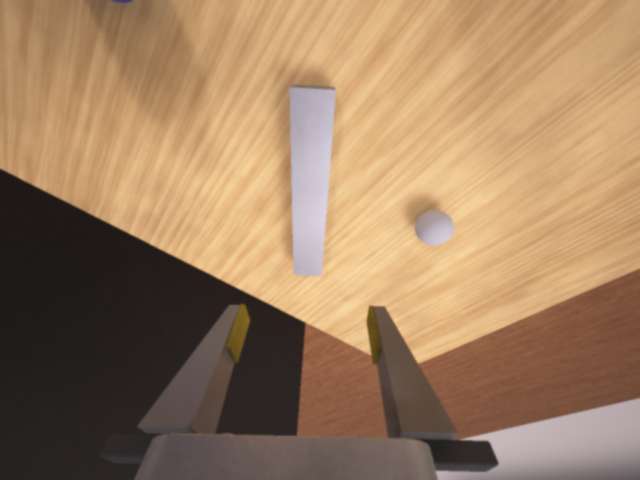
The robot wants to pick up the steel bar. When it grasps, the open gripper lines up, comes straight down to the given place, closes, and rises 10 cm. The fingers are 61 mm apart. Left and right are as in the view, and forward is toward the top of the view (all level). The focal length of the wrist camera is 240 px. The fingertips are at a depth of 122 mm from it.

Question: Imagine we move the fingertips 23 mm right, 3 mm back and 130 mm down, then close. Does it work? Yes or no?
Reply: No

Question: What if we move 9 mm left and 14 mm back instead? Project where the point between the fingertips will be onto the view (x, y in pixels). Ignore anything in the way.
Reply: (291, 328)

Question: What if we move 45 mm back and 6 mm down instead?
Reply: (310, 347)

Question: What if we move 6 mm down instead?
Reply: (307, 303)

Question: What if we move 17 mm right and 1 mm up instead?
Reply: (340, 315)

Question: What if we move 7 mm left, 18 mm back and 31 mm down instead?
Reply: (299, 290)

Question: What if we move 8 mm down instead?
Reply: (308, 300)

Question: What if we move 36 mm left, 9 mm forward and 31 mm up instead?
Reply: (207, 364)

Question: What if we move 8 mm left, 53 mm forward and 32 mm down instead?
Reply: (291, 188)
